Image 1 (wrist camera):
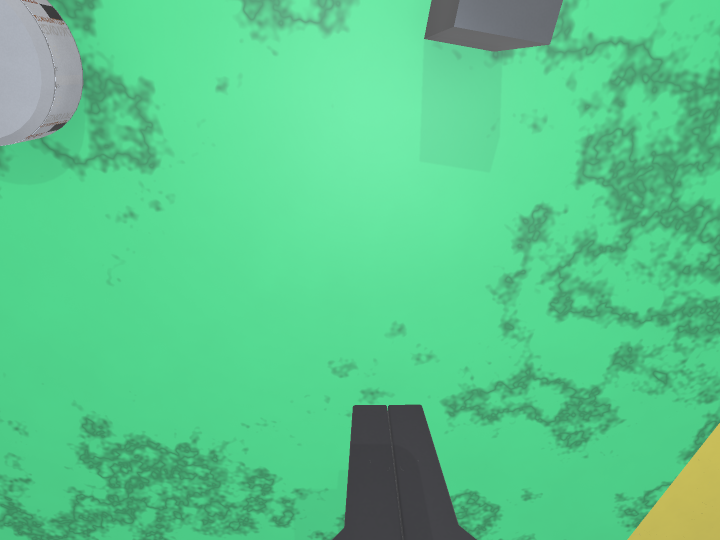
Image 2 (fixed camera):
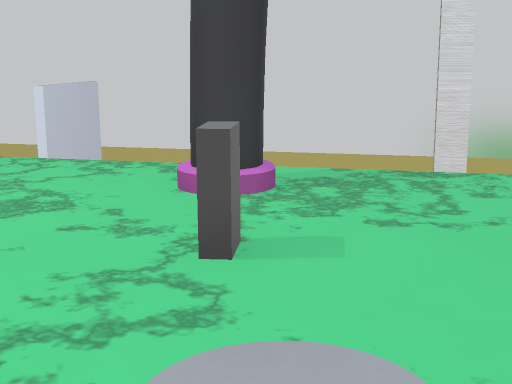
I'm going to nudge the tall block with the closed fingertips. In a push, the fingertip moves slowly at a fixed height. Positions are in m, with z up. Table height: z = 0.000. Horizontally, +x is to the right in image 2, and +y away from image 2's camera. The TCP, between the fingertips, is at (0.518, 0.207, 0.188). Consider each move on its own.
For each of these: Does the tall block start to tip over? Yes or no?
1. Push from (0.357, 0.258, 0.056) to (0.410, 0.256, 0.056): Yes
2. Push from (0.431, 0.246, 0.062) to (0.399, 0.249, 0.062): Yes
